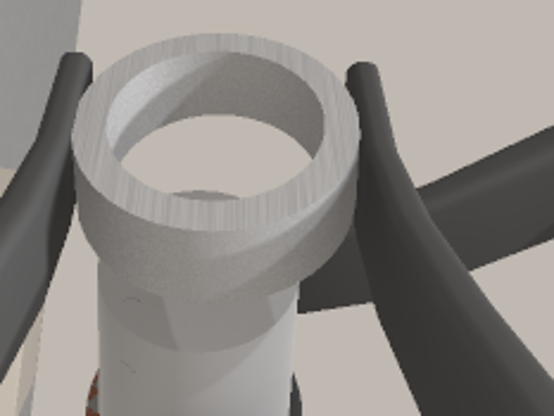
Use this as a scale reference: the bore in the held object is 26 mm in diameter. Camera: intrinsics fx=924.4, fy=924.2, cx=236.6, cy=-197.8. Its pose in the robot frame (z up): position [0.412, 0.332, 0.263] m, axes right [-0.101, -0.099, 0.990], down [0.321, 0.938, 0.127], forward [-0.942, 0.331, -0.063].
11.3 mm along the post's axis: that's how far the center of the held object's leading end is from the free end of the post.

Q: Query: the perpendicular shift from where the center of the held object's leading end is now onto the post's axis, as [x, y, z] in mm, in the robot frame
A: [1.1, 0.1, -1.7]
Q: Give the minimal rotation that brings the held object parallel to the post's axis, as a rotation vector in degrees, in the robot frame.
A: [-2, 0, -2]
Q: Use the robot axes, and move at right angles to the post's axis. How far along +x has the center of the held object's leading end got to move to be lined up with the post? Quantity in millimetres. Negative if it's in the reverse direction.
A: 1.1
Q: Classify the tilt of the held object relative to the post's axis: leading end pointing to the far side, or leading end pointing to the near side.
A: Far side
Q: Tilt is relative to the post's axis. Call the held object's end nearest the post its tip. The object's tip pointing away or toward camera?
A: away
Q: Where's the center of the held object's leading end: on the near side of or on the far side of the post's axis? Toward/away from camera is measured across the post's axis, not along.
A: Far side
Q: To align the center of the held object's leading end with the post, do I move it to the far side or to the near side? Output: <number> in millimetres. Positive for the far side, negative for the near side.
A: -0.9
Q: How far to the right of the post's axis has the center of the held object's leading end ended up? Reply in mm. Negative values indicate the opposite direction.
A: 1.9
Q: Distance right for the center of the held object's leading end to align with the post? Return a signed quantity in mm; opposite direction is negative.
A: -1.9
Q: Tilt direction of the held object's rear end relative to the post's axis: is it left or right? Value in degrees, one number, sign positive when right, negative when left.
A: -2
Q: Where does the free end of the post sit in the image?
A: (199, 263)
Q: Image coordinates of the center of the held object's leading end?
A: (216, 186)
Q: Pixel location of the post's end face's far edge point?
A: (202, 190)
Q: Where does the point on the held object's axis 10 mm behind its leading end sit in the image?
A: (216, 120)
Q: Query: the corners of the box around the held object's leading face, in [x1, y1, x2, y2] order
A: [77, 96, 355, 305]
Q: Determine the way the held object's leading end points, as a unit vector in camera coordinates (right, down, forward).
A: [0.00, 0.93, 0.36]
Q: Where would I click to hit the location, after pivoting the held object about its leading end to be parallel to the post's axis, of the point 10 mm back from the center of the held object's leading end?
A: (219, 118)
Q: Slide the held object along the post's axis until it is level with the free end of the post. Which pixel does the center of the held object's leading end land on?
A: (213, 257)
